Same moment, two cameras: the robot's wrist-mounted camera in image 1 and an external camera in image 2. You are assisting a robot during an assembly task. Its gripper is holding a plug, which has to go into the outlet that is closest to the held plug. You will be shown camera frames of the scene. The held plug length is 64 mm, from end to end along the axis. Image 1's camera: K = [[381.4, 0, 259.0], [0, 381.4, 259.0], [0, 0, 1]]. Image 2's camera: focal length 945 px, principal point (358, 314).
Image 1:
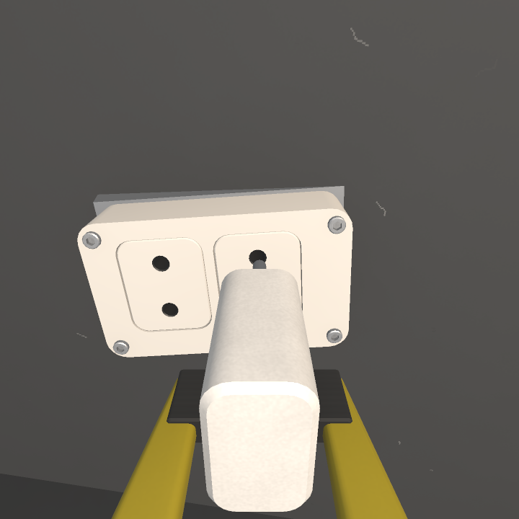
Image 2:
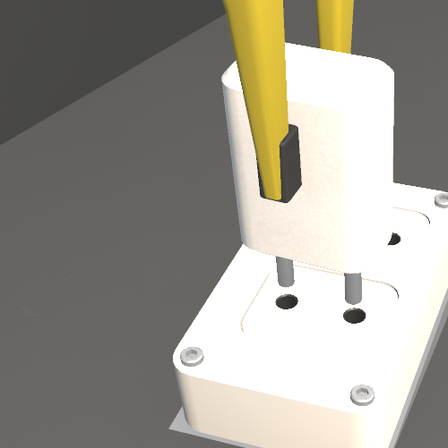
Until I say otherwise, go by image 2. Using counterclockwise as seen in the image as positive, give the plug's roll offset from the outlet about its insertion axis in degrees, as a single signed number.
-4
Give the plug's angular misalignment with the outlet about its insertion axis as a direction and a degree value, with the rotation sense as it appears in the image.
clockwise 4 deg
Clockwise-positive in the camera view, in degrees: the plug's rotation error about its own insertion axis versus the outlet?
4°
